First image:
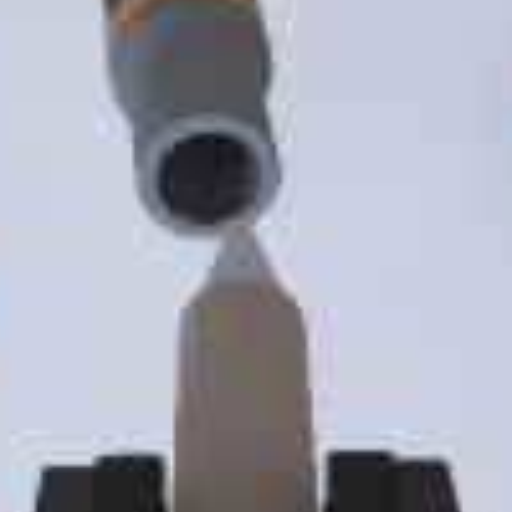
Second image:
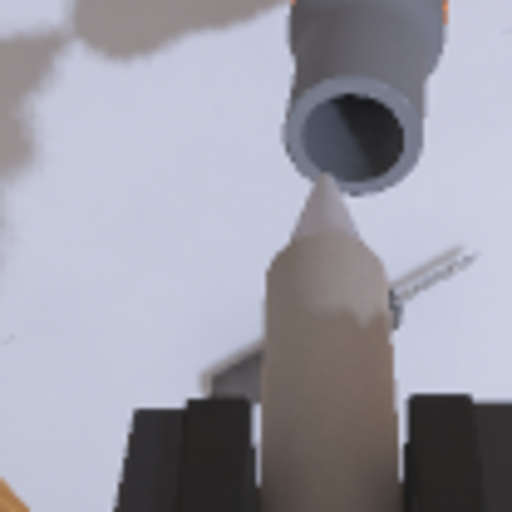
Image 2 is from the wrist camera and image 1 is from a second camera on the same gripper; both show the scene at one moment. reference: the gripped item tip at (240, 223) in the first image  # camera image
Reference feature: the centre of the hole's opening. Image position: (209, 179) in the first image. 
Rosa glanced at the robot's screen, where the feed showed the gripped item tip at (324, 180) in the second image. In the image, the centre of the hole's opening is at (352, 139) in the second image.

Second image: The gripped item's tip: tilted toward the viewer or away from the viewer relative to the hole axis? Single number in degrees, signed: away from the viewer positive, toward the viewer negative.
1
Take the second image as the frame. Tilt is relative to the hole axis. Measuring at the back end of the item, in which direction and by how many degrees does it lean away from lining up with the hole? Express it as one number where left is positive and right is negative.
-5°
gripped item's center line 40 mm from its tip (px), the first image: (244, 458)
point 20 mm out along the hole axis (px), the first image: (224, 273)
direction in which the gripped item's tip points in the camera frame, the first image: [-0.02, -0.59, 0.81]
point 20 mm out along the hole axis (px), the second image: (341, 231)
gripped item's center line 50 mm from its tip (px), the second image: (330, 478)
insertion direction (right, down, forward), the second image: [0.07, -0.59, 0.81]
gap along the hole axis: 0.99 cm
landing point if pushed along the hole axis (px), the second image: (331, 136)
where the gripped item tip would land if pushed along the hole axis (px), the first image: (231, 179)
